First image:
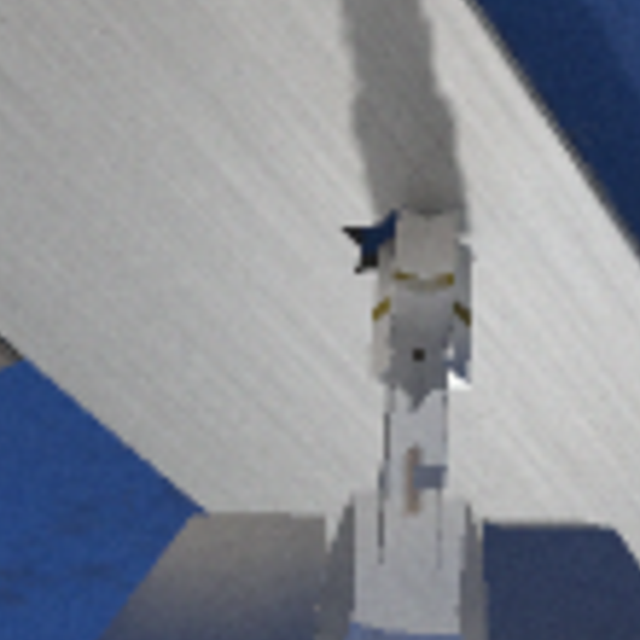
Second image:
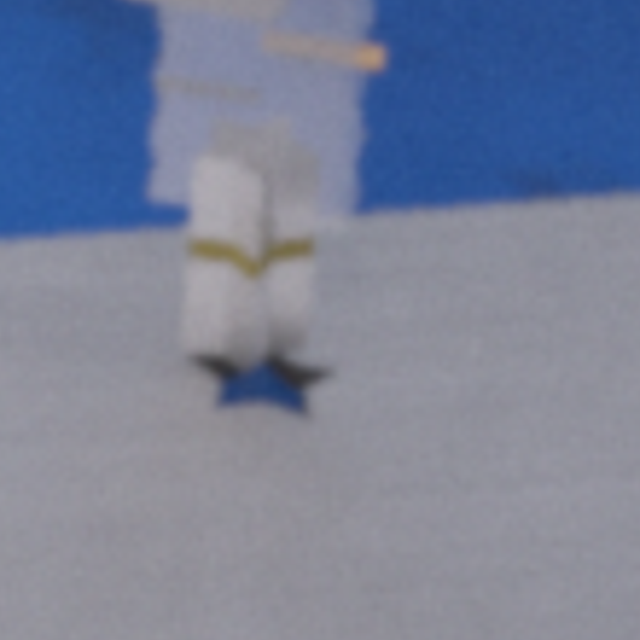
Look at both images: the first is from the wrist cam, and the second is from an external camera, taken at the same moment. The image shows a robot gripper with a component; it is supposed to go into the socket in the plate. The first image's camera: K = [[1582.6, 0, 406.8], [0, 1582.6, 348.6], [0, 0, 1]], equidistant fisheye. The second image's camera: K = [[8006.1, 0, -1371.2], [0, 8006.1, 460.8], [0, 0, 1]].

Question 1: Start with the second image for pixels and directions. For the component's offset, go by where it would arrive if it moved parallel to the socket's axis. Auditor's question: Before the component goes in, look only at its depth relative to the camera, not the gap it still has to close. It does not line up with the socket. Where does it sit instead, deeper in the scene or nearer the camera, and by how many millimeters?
Deeper in the scene, 2.3 mm

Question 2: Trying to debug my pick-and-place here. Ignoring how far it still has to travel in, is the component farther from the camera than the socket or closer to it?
Farther

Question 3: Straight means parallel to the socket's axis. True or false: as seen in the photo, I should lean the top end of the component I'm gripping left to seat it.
False

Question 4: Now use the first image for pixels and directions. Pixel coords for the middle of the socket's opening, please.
[394, 245]

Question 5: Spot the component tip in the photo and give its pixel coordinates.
[426, 236]

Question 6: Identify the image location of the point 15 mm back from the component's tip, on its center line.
[416, 418]

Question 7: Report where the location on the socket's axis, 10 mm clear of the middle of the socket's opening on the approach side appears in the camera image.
[390, 367]

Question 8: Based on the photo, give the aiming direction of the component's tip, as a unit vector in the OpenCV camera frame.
[0.05, -0.75, 0.66]

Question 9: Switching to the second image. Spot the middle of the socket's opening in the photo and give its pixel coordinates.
[262, 378]

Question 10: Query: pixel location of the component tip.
[242, 340]

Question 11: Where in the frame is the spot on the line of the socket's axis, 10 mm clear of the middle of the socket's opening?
[288, 208]

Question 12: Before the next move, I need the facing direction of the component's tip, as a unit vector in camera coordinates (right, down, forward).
[0.06, 0.81, 0.58]

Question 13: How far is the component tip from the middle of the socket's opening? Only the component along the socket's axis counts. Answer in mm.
0.6 mm

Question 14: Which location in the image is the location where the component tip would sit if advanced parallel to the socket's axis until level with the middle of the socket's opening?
[240, 349]

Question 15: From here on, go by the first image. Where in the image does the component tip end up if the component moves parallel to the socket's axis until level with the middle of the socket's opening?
[426, 230]

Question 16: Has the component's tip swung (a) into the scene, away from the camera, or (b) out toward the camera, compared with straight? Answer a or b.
a

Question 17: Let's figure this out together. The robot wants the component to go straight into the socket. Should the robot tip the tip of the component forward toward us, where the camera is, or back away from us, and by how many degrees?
Forward toward us, 3 degrees.
